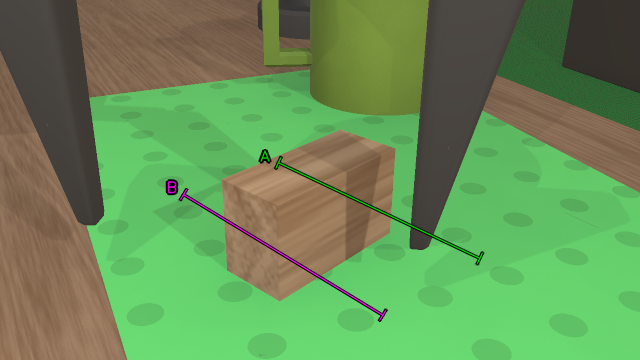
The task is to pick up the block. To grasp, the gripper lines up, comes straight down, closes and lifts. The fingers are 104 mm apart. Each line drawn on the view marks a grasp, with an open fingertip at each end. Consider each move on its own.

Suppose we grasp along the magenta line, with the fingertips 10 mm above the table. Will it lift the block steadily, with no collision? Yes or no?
Yes

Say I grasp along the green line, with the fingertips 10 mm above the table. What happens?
It's held firmly, and lifts cleanly.
